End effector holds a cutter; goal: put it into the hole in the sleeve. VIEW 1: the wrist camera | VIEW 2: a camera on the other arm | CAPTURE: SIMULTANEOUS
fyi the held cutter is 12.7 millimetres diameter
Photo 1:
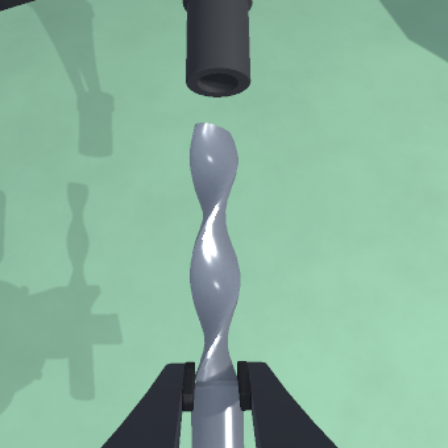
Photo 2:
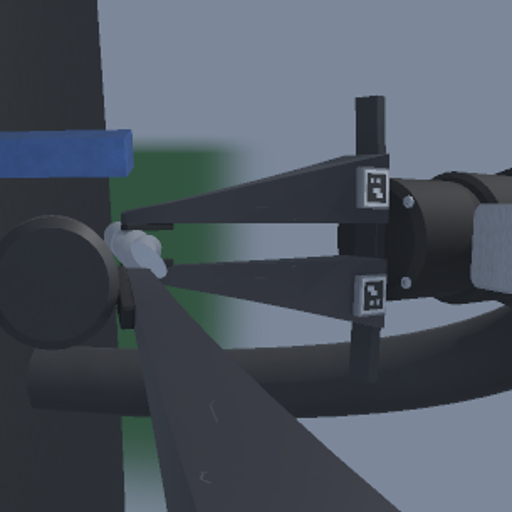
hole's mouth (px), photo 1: [218, 83]
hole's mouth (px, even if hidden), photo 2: [52, 263]
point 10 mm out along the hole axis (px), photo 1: [218, 110]
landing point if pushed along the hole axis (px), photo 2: [164, 269]
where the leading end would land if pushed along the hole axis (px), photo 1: [213, 40]
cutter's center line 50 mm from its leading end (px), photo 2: [132, 247]
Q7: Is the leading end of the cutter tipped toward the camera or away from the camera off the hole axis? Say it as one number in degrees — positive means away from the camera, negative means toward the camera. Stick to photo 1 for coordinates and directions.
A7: +1
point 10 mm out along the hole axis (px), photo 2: [52, 259]
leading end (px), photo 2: [148, 259]
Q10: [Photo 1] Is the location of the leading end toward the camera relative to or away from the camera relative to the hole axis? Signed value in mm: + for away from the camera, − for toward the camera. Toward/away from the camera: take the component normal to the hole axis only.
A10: -26.1
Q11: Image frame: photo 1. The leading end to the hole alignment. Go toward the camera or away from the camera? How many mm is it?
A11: away, 26.1 mm
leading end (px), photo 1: [213, 130]
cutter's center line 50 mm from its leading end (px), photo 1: [215, 317]
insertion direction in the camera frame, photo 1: [-0.02, -1.00, 0.06]
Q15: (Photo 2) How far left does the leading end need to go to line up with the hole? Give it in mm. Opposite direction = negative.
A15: +26.1
